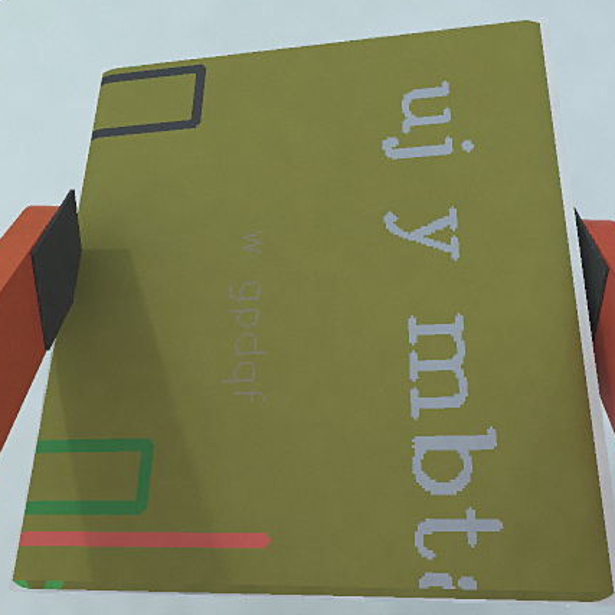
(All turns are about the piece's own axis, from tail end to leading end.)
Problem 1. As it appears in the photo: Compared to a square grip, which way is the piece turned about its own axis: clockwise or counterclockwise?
counterclockwise
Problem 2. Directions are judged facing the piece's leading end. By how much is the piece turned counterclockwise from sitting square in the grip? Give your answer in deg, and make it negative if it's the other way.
-13
